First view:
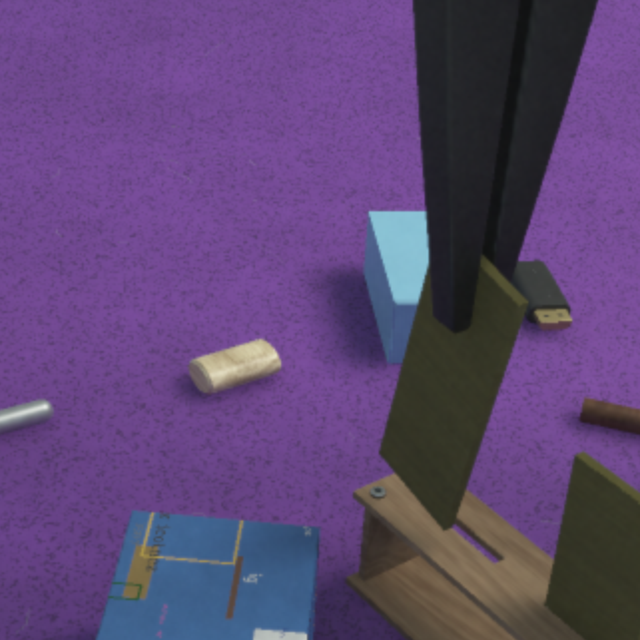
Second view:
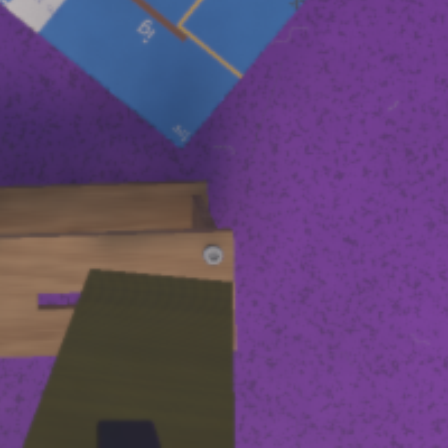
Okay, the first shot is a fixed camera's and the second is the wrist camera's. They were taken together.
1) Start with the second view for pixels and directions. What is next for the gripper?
Swing the grasped component's tail end 11 degrees right and 4 degrees away from the camera, pivoting on its tip. Move the grasped component 14 mm left and 7 mm away from the camera. Then slide it straight in.
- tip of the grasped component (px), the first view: [415, 490]
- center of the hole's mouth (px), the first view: [461, 528]
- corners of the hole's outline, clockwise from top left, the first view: [420, 500], [430, 496], [504, 557], [494, 562]
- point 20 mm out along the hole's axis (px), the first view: [469, 477]
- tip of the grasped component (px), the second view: [160, 281]
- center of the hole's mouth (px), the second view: [106, 300]
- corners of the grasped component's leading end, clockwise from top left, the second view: [90, 268], [233, 281], [233, 295], [90, 282]
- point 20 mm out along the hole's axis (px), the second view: [112, 341]
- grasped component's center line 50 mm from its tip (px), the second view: [140, 394]
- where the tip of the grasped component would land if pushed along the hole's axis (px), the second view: [155, 262]
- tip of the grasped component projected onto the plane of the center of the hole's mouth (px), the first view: [412, 517]
